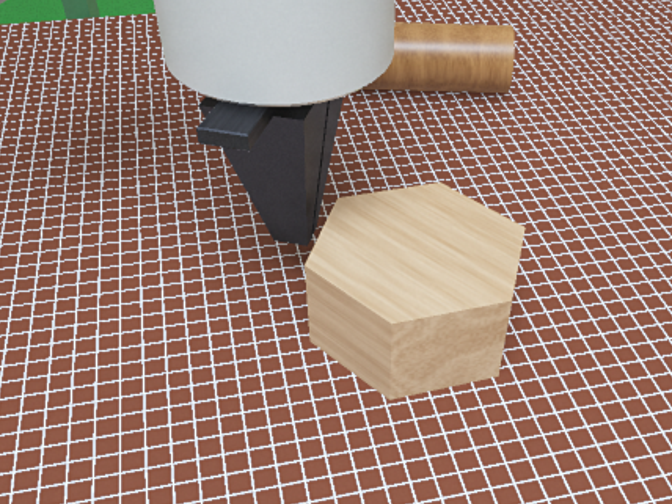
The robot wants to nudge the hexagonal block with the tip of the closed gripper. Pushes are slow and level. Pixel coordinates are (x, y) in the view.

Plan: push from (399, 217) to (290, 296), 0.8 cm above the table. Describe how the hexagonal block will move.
It slides, and turns counterclockwise by about 30° (seen from above).
